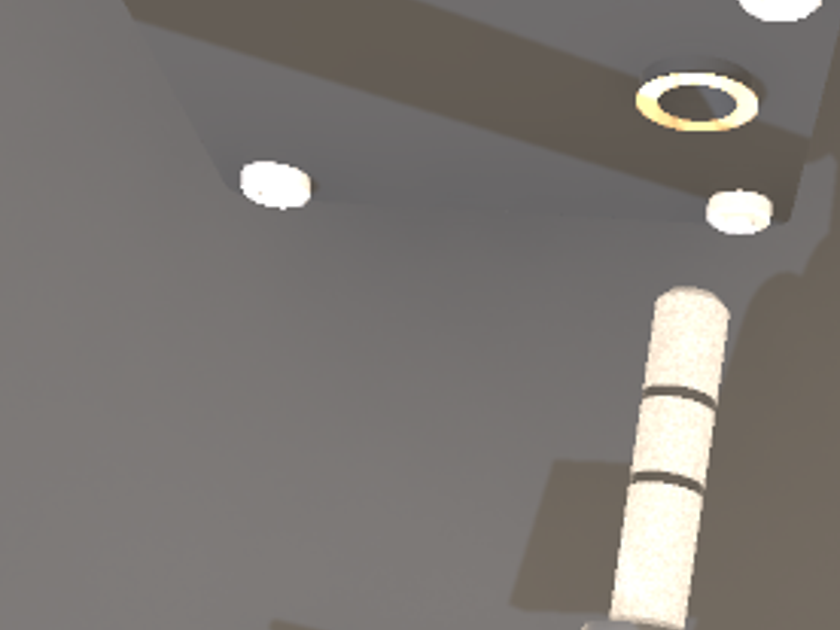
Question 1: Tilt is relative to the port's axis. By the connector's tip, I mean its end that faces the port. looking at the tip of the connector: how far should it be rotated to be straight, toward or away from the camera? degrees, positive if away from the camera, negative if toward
-3°
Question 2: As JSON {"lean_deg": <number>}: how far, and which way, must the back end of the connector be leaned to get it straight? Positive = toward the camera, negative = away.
{"lean_deg": -3}
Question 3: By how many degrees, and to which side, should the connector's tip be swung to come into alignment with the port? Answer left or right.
7 degrees, left
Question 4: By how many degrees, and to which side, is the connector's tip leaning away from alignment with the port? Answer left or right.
7 degrees, right
